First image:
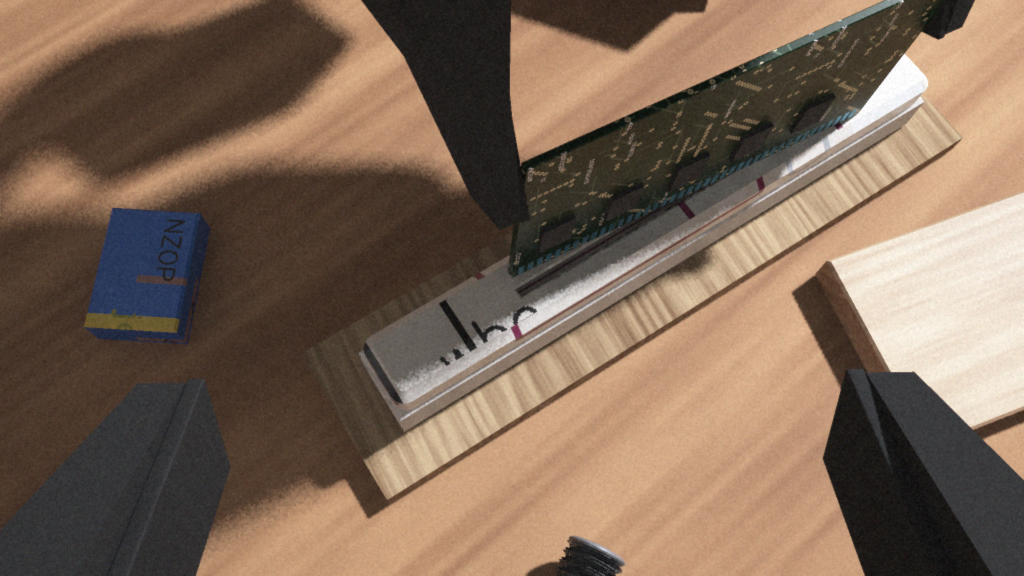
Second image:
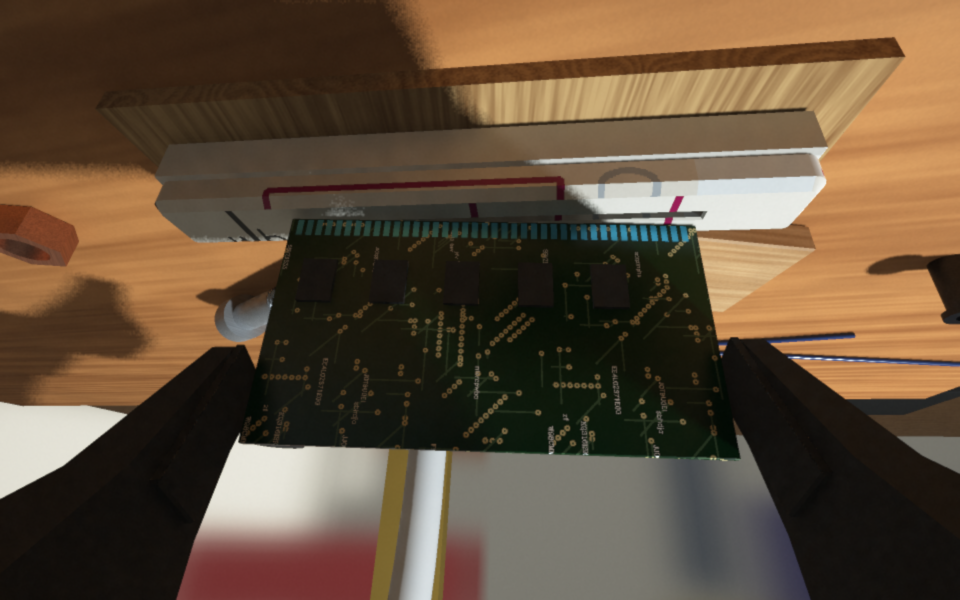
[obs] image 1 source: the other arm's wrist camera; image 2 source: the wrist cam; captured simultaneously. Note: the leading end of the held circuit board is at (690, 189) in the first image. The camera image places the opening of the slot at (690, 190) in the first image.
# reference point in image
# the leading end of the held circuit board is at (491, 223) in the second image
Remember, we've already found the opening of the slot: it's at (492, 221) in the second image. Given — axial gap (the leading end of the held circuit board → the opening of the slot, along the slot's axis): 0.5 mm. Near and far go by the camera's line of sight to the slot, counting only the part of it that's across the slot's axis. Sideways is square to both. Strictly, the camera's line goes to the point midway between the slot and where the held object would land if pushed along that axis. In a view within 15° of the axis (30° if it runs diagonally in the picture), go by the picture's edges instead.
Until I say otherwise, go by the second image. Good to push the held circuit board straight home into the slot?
Not yet. Roll the held circuit board 5 degrees counterclockwise, as seen from its rear end. Then push it straight in.
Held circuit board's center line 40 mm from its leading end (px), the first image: (747, 79)
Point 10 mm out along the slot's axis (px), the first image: (701, 166)
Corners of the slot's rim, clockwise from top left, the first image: (522, 284), (838, 97), (844, 104), (528, 292)
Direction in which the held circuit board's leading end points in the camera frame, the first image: [-0.05, 0.34, 0.94]
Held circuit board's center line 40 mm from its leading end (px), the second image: (485, 422)
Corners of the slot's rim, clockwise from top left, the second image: (306, 223), (696, 212), (693, 218), (311, 229)
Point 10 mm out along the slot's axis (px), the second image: (490, 263)
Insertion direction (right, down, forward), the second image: [0.04, -0.90, 0.43]
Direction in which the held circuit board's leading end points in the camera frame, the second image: [0.03, -0.91, 0.41]
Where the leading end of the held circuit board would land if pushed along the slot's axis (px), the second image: (491, 221)
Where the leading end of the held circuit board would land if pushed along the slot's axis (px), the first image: (689, 190)
